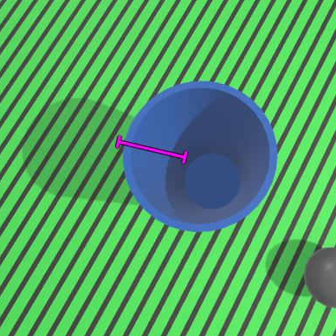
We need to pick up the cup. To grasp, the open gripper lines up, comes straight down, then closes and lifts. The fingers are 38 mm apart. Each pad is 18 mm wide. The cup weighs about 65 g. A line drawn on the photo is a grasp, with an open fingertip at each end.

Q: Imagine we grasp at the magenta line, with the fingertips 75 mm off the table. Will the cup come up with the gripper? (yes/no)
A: yes
